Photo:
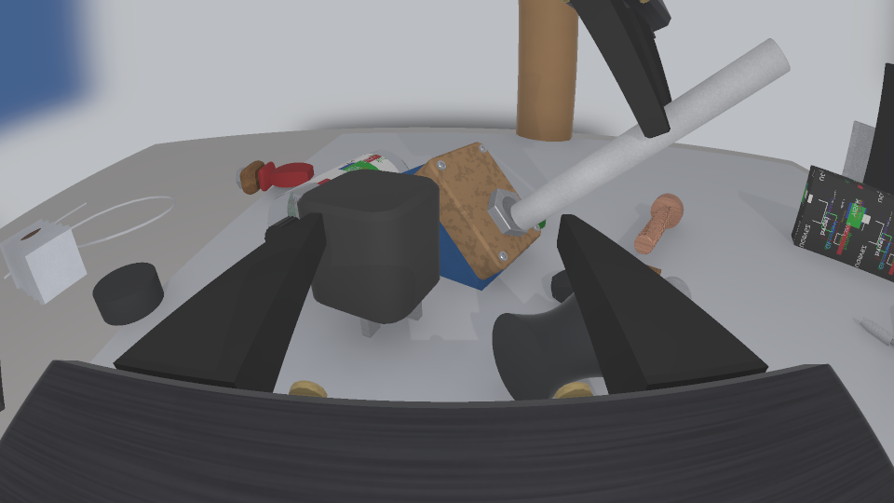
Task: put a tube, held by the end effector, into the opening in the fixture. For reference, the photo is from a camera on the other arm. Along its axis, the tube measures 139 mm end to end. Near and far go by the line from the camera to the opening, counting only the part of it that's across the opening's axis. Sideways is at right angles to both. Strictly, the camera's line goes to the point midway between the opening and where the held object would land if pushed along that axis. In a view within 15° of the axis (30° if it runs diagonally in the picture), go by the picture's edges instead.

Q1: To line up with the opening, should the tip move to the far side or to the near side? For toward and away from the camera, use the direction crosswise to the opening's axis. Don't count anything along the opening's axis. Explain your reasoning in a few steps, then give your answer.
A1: Tip at (520, 217), opening at (513, 209)
Gap along the axis ≈ 4.6 mm
Pushed straight in, it lands at (514, 221)
Its miss has a component of 5.4 px to the near side
Scale that way ≈ 1.09 px/mm
Offset = 5.4 / 1.09 = 5.0 mm
Answer: far side
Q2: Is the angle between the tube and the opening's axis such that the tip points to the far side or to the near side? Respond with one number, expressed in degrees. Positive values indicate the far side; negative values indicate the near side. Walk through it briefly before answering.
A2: If it were straight, the tube would be seen about 58° from end-on
It's seen about 58° from end-on
Its rear end leans 58 - 58 = 0°
Answer: 0
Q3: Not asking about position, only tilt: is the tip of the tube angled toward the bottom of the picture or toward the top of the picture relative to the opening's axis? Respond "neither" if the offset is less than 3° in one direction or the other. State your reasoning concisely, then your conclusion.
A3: Tip at (520, 217)
50 mm back along its center line: (604, 165)
If it were straight, that would be at (603, 164)
The difference has a component of 0.9 px toward the bottom of the picture
At about 2.36 px/mm, that's 0.9 / 2.36 = 0.4 mm
Its rear end leans asin(0.4 / 50) = 0° that way
Answer: neither
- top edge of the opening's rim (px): (505, 197)
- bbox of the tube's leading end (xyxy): [510, 204, 530, 230]
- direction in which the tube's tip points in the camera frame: [-0.61, 0.40, 0.69]
